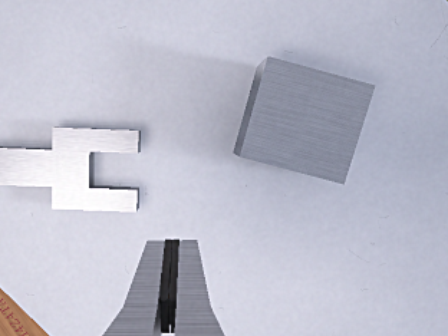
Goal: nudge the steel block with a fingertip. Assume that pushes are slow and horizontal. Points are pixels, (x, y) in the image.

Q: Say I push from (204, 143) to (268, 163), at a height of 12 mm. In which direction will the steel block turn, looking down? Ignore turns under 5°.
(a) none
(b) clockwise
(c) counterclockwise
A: c

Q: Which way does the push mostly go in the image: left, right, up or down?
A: right
